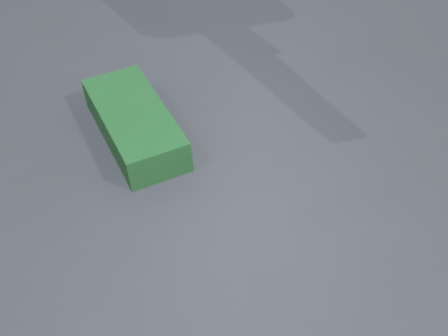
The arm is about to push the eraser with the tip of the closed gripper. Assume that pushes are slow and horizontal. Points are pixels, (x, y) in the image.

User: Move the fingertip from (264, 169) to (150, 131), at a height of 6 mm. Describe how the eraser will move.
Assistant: It slides, and turns clockwise by about 15° (seen from above).
